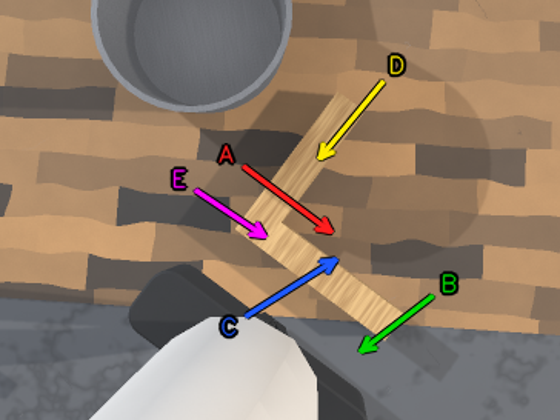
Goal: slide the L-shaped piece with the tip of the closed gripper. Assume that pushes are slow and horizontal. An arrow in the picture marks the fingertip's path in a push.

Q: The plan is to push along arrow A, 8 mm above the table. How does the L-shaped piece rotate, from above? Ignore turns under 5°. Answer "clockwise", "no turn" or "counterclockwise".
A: no turn
